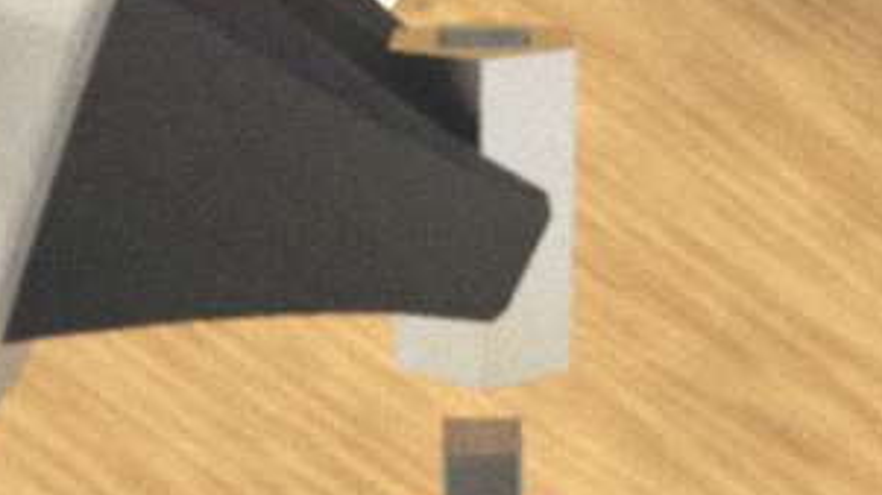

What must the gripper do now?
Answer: It's lined up and straight, so guide it straight on.
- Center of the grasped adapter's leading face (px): [482, 352]
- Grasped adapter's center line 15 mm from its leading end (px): [482, 165]
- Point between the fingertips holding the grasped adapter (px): [525, 221]
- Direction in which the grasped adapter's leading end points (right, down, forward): [0.00, 0.95, 0.30]
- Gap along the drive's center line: 7.3 mm
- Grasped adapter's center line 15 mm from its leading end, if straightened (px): [482, 165]
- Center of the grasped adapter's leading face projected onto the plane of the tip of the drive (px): [482, 435]
